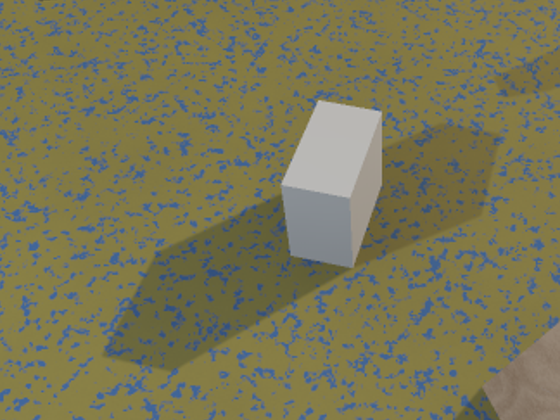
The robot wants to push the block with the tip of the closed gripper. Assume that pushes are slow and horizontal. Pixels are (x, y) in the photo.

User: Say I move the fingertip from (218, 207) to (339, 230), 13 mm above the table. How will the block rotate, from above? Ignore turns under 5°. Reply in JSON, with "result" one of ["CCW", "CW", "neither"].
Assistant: {"result": "CCW"}
